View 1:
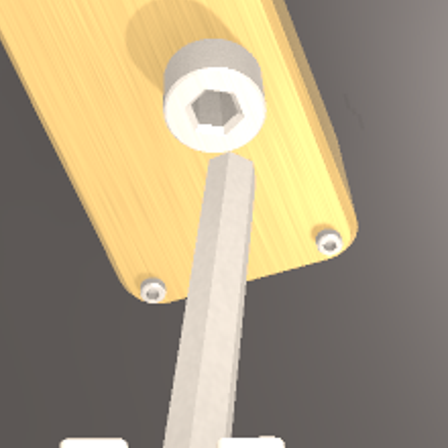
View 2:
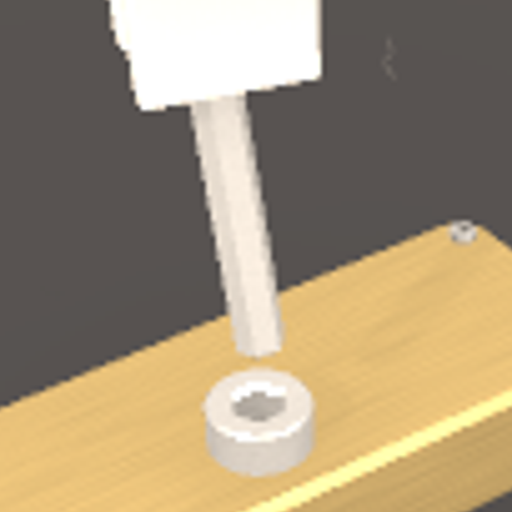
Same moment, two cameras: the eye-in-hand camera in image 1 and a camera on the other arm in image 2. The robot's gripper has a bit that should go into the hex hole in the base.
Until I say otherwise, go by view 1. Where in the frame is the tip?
(232, 167)

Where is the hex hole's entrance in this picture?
(214, 112)

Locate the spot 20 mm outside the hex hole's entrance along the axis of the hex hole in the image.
(221, 228)

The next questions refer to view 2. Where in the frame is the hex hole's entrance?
(258, 401)

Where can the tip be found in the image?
(261, 347)

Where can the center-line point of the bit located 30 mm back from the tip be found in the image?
(223, 133)

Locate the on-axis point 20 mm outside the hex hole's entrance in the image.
(251, 282)

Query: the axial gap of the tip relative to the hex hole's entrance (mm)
10.8 mm

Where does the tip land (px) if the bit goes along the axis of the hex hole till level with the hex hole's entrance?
(264, 410)

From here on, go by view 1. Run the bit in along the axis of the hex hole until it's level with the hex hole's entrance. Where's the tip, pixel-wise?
(228, 110)

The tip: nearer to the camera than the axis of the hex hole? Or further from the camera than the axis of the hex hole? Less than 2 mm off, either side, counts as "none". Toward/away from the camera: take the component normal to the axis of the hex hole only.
none

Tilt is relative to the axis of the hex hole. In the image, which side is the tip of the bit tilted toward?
Right

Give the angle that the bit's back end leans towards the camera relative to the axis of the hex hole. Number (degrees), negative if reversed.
-4

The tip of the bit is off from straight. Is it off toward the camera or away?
toward

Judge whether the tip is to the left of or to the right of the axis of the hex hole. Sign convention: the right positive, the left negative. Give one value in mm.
2.0

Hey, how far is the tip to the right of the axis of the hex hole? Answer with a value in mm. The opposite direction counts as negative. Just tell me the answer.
2.0

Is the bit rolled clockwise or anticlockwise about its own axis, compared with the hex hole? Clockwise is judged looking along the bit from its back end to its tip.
clockwise
